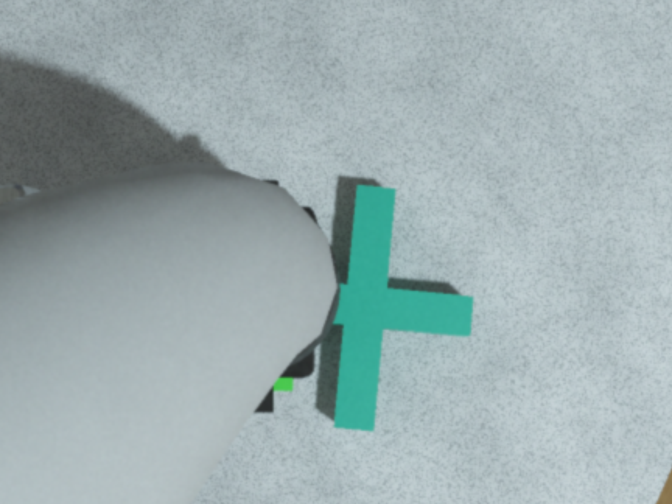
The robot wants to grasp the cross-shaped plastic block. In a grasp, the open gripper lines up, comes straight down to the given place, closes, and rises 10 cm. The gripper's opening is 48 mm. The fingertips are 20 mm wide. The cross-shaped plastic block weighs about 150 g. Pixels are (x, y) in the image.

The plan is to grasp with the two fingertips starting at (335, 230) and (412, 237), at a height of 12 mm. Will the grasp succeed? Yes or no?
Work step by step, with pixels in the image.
Way in: clear.
The fingers overlap it by 16 mm from their tips.
Width at the pads: 23 mm
Once gripped, the pads press on it head-on.
Weight: about 150 g
Center of mass: (365, 307), 47 mm horizontally from the middle of where it's gripped
The pads can hold that.
Answer: Yes
